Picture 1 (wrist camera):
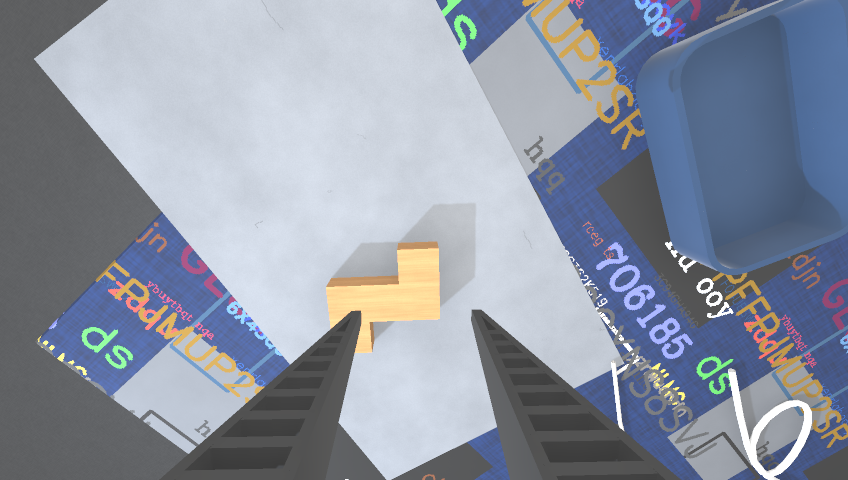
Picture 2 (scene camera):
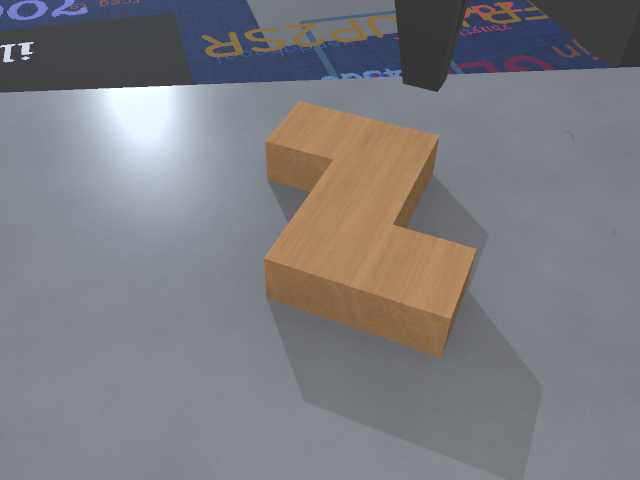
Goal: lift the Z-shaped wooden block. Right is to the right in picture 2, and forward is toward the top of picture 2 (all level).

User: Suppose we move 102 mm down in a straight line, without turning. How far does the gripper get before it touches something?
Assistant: About 94 mm
